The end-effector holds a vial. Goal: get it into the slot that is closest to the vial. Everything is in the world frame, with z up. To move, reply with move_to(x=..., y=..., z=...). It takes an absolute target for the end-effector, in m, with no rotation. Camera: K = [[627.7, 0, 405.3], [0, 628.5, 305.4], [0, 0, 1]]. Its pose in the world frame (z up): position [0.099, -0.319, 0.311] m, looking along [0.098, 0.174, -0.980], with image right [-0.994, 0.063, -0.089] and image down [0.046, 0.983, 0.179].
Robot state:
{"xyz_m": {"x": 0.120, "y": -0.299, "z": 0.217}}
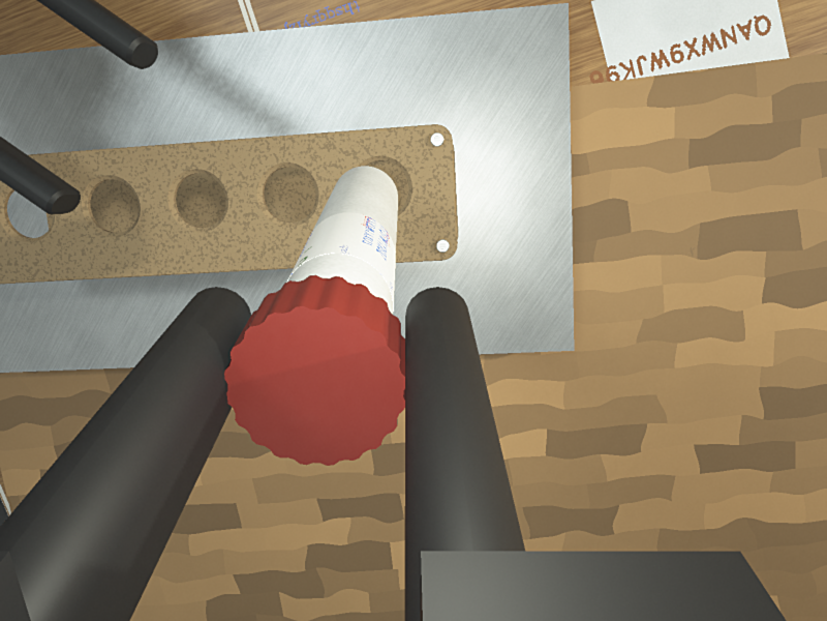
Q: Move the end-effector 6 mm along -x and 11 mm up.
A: move_to(x=0.114, y=-0.299, z=0.228)
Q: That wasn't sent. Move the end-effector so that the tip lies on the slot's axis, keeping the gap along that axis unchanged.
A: move_to(x=0.121, y=-0.302, z=0.217)
